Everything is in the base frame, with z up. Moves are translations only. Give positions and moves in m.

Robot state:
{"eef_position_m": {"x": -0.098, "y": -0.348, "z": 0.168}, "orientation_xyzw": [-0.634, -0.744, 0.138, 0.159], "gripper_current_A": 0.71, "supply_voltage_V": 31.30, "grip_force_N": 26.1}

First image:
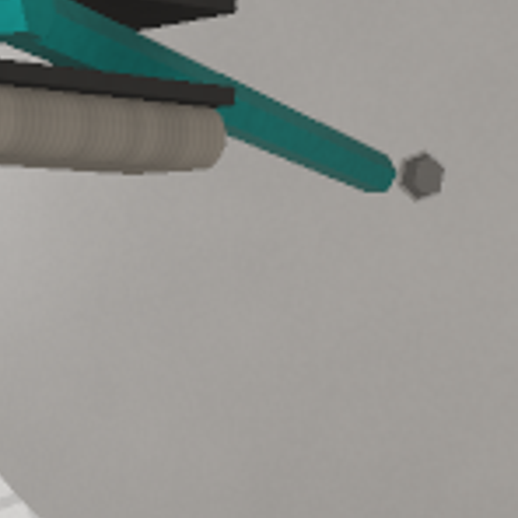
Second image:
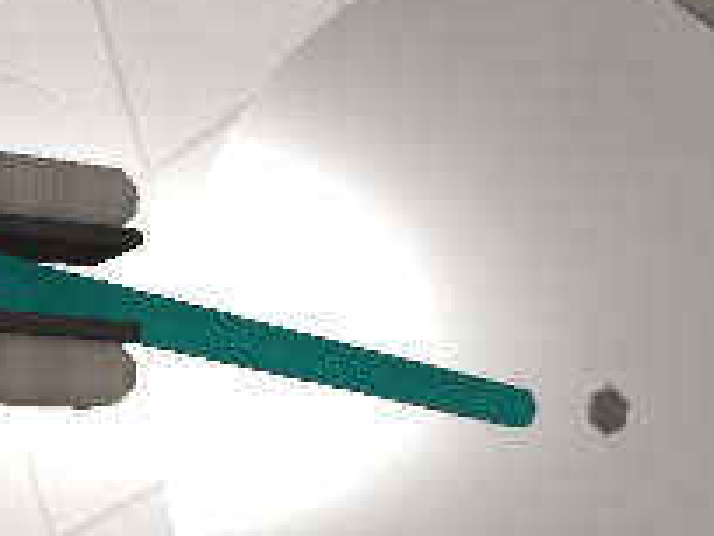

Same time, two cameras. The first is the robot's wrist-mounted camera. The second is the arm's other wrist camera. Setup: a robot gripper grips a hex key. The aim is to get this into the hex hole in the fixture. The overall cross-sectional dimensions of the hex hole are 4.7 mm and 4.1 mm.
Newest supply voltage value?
31.30 V

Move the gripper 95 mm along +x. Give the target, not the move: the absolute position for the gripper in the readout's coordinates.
{"x": -0.003, "y": -0.348, "z": 0.168}

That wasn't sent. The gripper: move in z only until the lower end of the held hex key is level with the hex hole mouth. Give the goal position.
{"x": -0.098, "y": -0.348, "z": 0.154}
